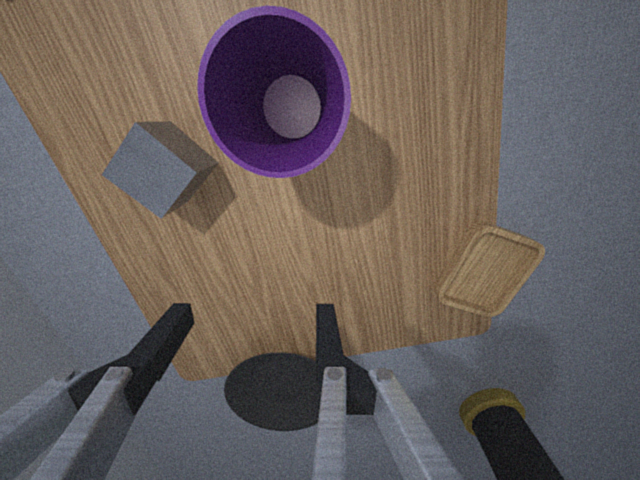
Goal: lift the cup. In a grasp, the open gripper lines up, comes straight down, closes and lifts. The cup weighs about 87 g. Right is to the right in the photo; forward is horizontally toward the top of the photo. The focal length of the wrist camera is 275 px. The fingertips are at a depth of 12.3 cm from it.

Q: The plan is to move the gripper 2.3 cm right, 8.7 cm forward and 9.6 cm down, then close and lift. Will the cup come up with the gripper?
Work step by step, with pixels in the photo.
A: Open fingertips: [266, 105] and [352, 106]
Their height above the table: 8.8 cm
Way in: clear.
The fingers overlap it by 2.5 cm from their tips.
Width at the pads: 0.6 cm
Once gripped, the pads press on it head-on.
Weight: about 87 g
Center of mass: [286, 105], 3.9 cm horizontally from the middle of where it's gripped
The pads can hold that.
Answer: Yes.

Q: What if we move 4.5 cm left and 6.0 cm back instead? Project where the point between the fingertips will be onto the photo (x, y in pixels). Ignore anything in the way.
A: [181, 404]

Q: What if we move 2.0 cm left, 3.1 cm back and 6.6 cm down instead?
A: [250, 287]
